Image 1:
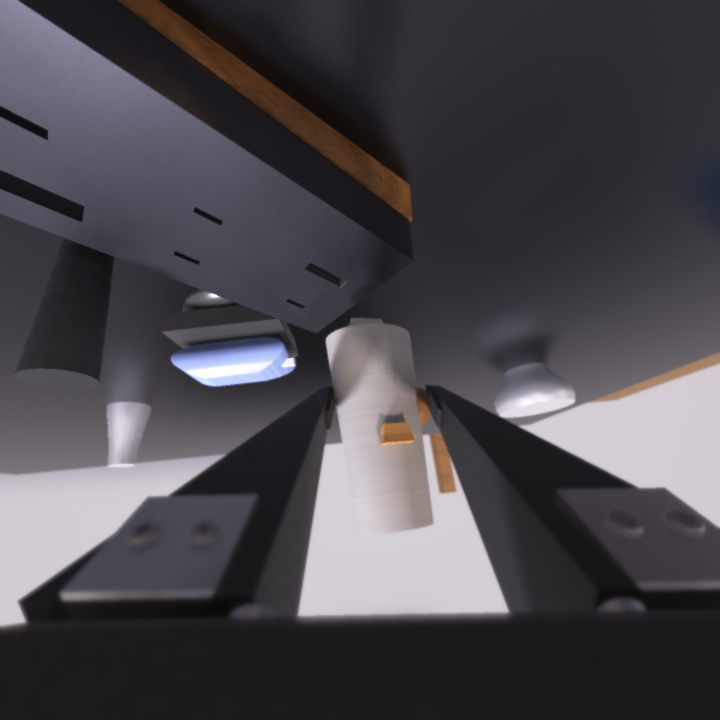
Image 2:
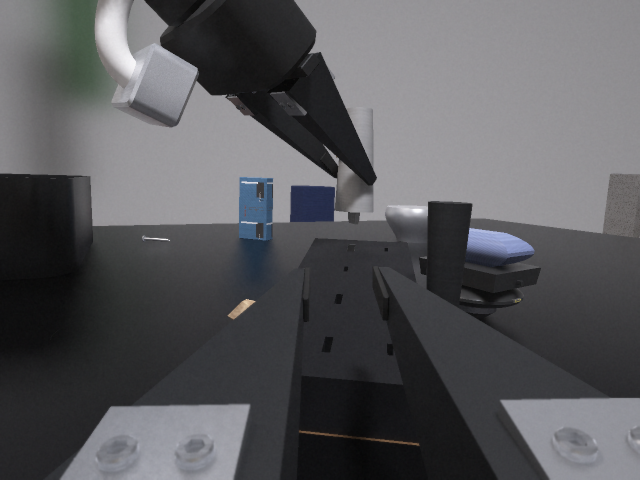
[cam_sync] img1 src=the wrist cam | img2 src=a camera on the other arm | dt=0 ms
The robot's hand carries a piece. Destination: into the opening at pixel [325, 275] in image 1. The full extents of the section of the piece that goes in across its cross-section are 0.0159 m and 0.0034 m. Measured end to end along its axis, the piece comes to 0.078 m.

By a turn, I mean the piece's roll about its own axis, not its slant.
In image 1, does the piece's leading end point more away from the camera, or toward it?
away

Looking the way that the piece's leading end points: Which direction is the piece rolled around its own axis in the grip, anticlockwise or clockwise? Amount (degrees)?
clockwise, 18°
